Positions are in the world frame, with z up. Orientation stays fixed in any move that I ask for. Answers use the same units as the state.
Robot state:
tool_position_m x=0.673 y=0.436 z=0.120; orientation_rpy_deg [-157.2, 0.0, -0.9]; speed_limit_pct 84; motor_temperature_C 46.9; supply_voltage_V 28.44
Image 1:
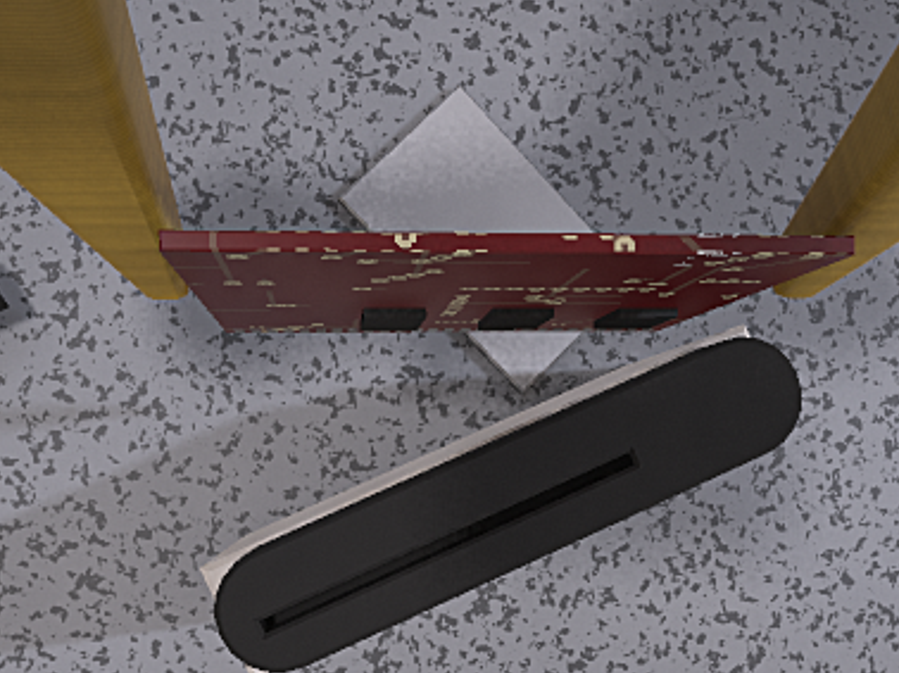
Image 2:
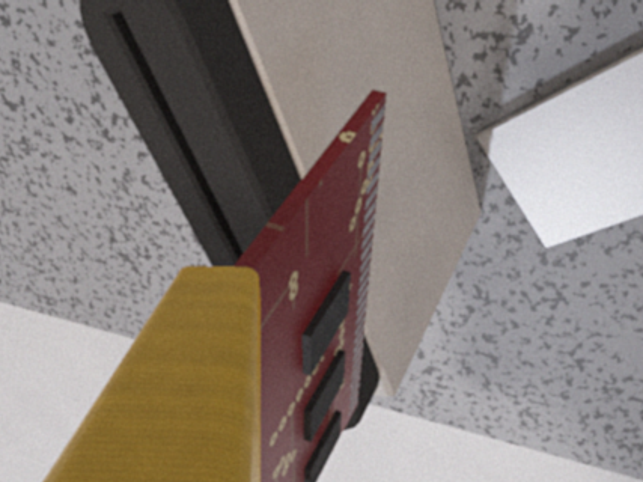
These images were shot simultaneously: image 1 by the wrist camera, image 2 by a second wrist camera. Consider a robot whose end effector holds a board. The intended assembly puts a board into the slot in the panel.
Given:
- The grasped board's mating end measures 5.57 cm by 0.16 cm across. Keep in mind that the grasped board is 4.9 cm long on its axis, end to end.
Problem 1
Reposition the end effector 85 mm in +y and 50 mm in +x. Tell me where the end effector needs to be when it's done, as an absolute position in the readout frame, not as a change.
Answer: x=0.723 y=0.521 z=0.120
